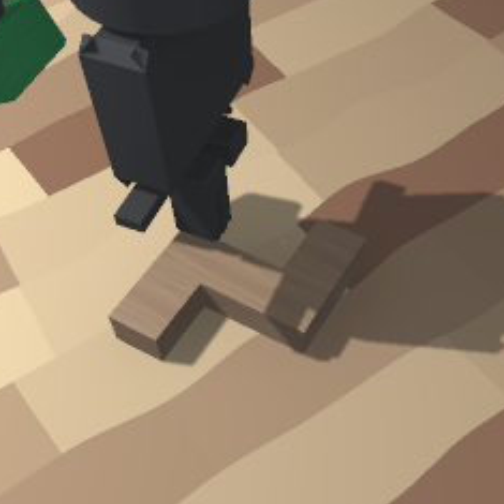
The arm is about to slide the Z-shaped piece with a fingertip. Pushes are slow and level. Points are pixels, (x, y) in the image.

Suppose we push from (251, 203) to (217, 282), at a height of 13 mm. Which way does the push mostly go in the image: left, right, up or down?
down

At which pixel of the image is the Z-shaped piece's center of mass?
(242, 288)

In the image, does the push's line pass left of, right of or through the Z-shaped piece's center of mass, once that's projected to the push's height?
Left of it

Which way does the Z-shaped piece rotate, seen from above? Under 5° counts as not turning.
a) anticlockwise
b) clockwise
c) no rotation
a
